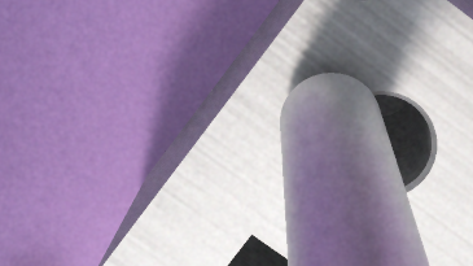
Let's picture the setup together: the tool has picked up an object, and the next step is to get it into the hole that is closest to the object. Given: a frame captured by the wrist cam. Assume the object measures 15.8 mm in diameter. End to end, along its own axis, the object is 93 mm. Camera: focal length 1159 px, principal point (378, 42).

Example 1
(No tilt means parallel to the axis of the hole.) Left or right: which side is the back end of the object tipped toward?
Right

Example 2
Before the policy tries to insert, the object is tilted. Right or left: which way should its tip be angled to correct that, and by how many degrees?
Right, 5 degrees

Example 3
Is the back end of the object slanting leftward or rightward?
It slants rightward.

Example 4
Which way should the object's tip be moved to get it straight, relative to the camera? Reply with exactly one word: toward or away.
away

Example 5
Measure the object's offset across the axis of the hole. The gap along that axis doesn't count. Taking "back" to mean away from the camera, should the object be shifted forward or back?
back

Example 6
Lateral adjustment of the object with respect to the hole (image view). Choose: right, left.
Right

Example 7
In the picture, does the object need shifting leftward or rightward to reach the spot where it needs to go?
It needs shifting rightward.

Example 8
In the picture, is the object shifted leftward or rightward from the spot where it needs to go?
It's shifted leftward.
